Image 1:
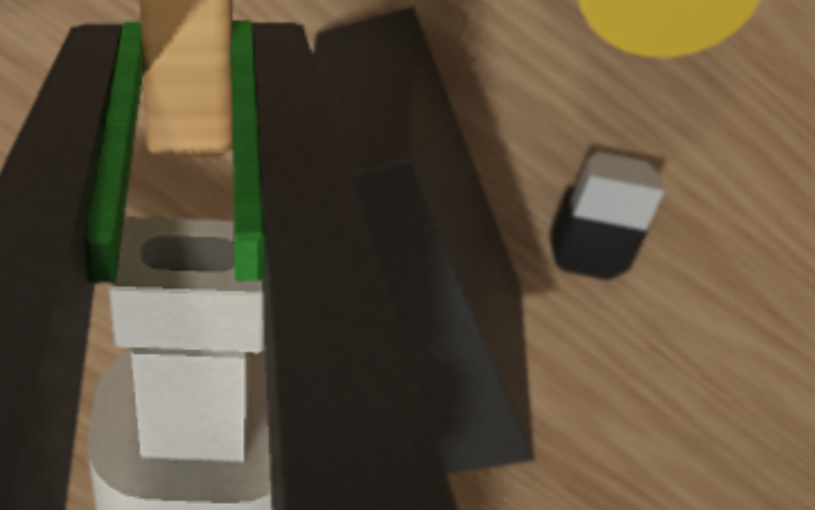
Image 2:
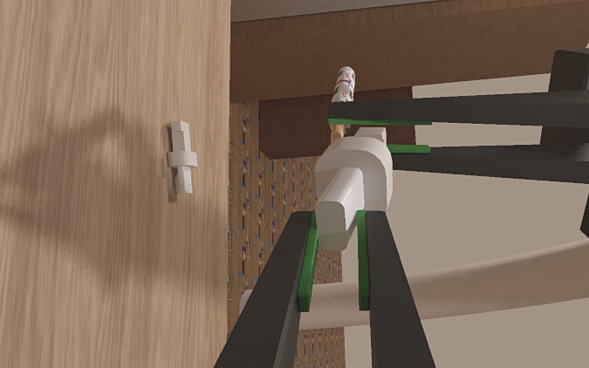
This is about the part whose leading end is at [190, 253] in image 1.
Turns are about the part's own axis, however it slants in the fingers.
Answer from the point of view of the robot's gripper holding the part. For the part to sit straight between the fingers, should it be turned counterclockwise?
no
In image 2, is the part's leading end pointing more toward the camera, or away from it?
away
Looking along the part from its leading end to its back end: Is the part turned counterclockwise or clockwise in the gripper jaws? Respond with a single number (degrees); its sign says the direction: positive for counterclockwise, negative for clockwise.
-3
